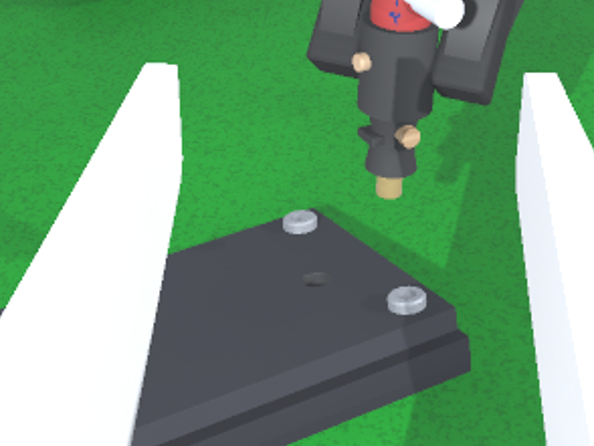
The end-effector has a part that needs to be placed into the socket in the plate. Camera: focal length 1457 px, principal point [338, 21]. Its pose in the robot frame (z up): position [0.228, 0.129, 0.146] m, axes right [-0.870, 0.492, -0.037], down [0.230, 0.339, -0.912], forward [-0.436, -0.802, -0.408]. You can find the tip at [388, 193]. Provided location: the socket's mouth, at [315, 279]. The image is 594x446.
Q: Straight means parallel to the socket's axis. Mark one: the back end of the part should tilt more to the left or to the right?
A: left
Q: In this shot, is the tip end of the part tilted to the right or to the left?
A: It's tilted to the left.
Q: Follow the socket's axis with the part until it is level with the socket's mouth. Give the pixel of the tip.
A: [394, 257]
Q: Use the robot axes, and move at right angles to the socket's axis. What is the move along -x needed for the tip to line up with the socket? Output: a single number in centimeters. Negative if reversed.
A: -1.4
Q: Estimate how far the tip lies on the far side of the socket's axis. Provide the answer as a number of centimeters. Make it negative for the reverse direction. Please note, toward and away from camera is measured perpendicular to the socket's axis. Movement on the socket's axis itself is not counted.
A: 0.5
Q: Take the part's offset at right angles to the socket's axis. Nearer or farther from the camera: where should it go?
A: nearer
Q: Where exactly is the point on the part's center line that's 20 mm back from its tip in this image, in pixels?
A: [396, 83]
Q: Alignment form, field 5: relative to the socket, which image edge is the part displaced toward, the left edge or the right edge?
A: Right edge
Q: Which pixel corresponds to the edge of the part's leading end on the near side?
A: [389, 199]
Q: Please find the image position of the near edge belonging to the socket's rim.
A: [316, 286]
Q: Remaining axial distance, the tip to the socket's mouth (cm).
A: 1.2 cm
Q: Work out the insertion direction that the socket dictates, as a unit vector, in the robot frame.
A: [0.00, 0.13, -0.99]
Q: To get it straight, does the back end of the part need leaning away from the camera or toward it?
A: Away from the camera
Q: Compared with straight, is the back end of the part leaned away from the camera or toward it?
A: Toward the camera
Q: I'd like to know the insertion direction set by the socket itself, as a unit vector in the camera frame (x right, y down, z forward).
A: [0.10, 0.95, 0.30]
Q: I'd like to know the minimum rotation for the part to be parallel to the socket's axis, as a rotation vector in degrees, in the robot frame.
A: [8, 5, 1]
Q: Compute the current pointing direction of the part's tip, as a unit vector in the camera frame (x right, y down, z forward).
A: [-0.05, 0.93, 0.37]
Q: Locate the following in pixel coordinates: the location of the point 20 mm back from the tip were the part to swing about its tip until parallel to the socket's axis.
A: [377, 80]
